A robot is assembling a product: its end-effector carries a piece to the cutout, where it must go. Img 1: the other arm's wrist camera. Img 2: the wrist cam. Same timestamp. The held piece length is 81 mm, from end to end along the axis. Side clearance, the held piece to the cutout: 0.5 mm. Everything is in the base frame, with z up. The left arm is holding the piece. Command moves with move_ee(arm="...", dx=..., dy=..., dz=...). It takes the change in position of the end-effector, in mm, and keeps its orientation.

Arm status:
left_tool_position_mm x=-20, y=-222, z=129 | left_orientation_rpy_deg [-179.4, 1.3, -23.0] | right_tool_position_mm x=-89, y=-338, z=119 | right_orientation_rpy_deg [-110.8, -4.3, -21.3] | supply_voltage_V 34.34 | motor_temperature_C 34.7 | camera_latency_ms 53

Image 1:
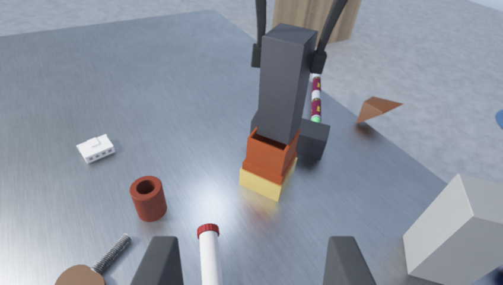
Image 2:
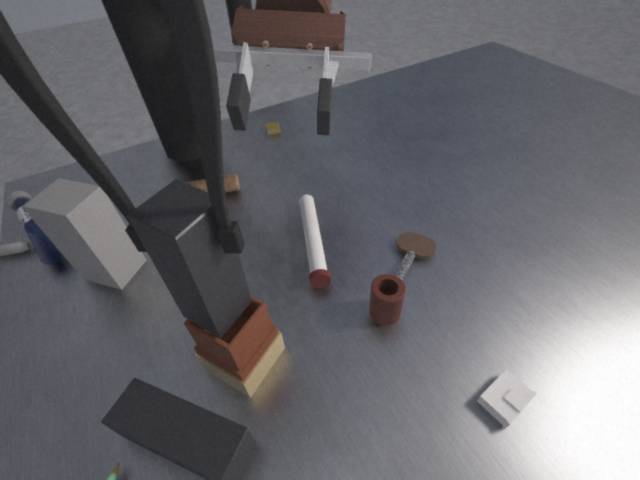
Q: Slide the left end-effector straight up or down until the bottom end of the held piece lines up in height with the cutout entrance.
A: move_ee(arm="left", dx=0, dy=0, dz=-4)
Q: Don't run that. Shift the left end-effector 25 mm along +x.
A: move_ee(arm="left", dx=25, dy=0, dz=0)
